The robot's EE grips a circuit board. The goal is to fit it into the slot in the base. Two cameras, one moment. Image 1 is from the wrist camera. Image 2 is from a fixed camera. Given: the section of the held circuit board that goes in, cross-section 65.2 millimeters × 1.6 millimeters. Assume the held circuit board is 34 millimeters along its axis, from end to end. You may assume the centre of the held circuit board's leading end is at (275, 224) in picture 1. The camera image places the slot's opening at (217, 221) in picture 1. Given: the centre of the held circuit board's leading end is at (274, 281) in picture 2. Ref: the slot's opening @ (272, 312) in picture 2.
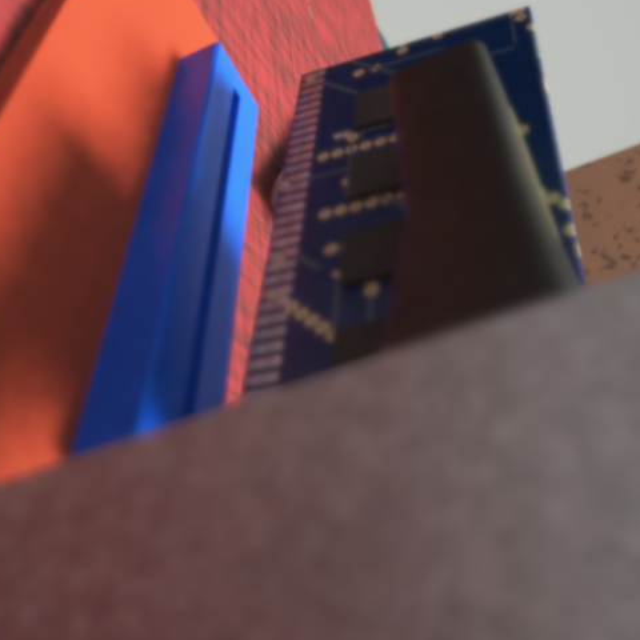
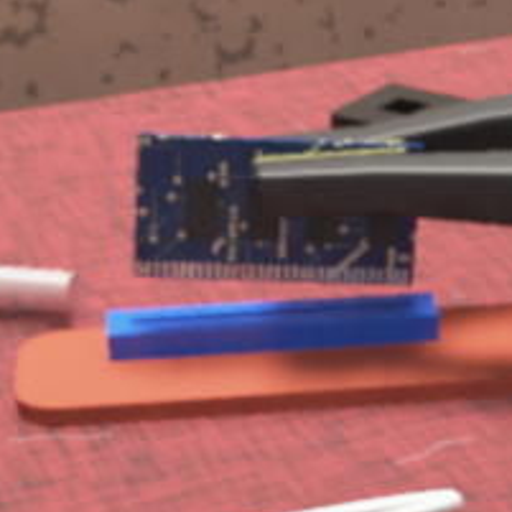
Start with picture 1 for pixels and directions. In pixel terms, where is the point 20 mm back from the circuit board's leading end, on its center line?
(434, 185)
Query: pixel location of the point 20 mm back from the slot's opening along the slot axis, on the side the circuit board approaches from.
(366, 162)
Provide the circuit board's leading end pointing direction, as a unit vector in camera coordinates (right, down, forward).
[-0.91, 0.24, 0.34]
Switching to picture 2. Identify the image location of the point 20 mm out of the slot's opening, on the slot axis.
(267, 232)
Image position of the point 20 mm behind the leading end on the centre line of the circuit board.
(278, 198)
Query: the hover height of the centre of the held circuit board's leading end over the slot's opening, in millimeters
6.6 mm
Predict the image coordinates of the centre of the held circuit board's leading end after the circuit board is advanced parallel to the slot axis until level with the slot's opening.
(276, 306)
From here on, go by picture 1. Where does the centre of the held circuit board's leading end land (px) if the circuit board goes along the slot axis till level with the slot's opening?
(228, 242)
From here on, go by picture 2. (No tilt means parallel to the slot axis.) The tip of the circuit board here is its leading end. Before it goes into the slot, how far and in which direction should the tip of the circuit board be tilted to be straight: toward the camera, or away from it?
4.2° away from the camera
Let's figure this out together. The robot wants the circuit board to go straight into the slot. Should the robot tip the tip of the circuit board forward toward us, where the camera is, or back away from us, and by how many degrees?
Back away from us, 4.2 degrees.
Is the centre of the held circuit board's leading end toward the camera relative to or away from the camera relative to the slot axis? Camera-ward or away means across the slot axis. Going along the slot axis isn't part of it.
away
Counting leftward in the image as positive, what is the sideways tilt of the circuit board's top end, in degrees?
-6.4°
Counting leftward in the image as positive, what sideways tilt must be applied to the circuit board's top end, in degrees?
6.4°
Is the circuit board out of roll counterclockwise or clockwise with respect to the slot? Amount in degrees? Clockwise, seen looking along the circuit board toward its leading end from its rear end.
counterclockwise, 2.1°
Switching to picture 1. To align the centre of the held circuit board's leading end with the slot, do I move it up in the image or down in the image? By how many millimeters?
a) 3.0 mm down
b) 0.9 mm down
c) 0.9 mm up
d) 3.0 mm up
d
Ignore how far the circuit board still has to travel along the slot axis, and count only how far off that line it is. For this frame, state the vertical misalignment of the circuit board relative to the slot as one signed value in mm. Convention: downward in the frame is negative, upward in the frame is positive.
-3.0 mm
